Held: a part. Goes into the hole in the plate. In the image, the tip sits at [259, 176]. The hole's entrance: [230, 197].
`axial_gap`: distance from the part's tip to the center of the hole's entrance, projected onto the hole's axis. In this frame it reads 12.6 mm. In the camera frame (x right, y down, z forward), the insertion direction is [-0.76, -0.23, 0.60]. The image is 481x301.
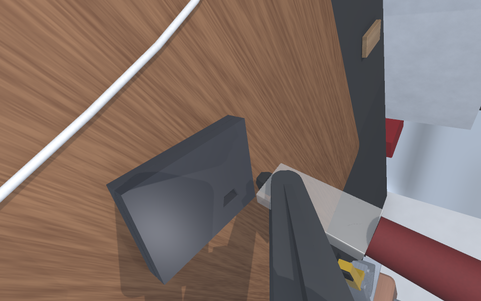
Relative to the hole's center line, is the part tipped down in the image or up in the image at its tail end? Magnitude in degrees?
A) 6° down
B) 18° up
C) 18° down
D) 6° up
A

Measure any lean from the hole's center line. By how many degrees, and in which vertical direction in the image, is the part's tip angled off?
6° up

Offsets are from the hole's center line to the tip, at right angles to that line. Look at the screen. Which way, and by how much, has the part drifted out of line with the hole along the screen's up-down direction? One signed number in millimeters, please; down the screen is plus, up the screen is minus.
-13.2 mm

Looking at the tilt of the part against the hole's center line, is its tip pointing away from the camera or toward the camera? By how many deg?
toward, 8°

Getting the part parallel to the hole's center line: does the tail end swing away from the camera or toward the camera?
toward
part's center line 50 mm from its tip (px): [383, 240]
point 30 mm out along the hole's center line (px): [286, 223]
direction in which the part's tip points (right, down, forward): [-0.79, -0.37, 0.49]
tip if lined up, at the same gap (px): [251, 207]
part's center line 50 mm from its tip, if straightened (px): [389, 224]
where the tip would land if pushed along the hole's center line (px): [236, 168]
